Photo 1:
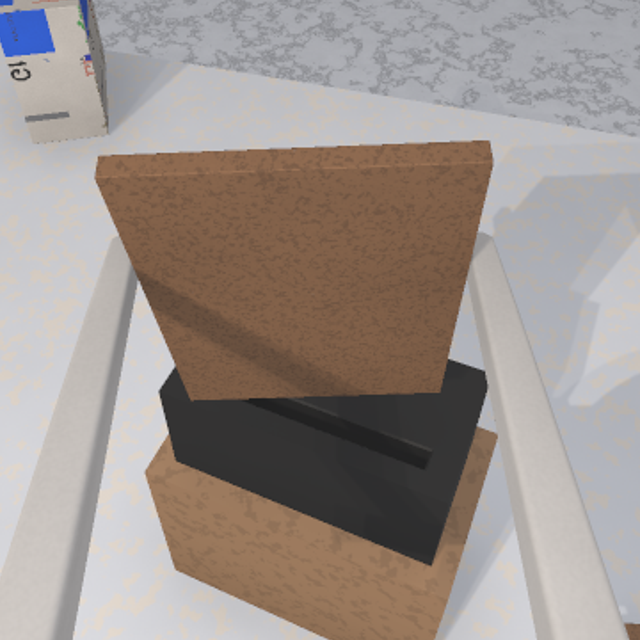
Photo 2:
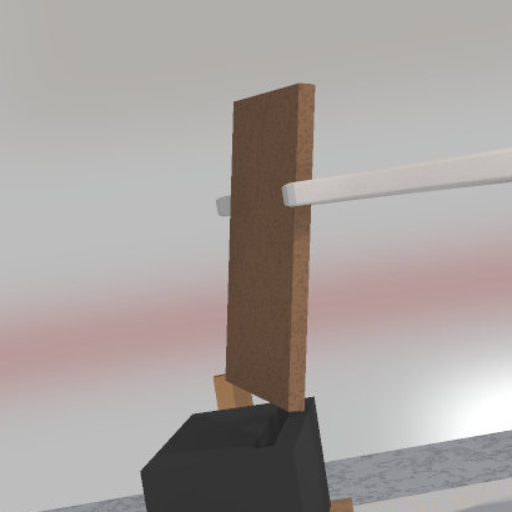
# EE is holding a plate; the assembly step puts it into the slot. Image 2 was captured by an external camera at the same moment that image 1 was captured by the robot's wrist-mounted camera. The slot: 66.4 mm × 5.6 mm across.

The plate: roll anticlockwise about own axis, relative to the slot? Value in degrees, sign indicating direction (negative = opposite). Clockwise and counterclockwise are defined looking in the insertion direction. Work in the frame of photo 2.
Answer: 24

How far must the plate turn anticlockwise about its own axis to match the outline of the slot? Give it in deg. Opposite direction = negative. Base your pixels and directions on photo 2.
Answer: -24

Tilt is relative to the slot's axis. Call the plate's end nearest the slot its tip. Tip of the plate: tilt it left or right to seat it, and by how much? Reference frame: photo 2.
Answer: Right by 10°

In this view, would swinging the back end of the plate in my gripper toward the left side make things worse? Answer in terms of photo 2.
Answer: No
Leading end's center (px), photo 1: (314, 388)
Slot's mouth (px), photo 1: (311, 415)
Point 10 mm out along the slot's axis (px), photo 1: (311, 395)
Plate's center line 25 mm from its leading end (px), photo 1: (310, 345)
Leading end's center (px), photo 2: (261, 395)
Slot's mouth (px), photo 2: (274, 424)
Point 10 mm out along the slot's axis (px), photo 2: (269, 393)
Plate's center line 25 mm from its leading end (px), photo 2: (264, 315)
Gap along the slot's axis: 9.7 mm
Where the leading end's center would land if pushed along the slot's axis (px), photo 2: (266, 425)
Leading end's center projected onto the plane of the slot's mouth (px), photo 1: (314, 408)

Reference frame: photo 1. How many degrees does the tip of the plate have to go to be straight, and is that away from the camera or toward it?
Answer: 10°, toward the camera

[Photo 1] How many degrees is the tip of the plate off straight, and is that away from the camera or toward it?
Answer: 10°, away from the camera
